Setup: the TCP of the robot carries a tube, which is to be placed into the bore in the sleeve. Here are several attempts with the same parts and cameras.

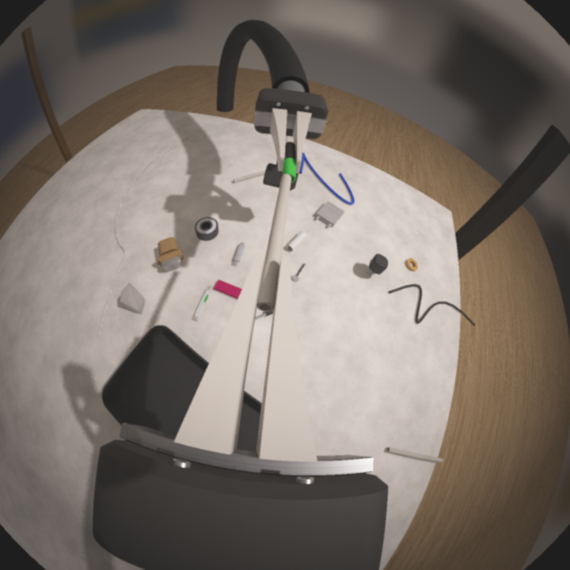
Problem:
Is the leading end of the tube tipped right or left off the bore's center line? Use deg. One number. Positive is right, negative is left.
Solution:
3
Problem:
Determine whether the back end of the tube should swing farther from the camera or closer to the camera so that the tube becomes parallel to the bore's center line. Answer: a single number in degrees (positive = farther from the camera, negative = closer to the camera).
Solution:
18
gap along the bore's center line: 7.2 mm

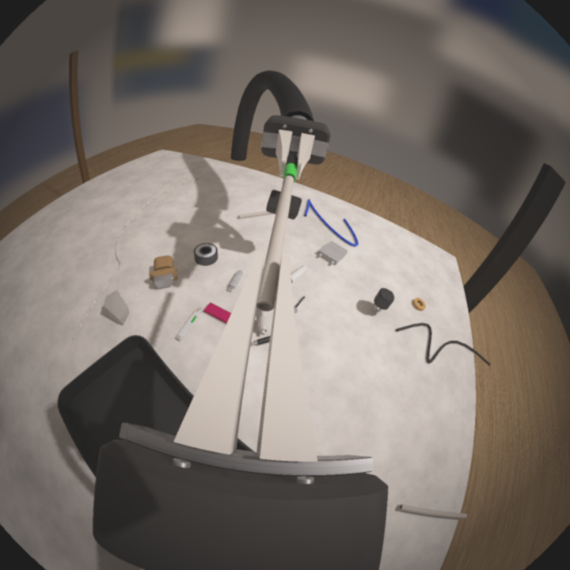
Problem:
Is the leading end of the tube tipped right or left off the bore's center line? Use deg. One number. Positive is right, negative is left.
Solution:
1
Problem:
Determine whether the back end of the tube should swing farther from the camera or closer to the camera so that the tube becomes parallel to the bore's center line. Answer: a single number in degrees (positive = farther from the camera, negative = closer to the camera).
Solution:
1
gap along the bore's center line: 10.6 mm
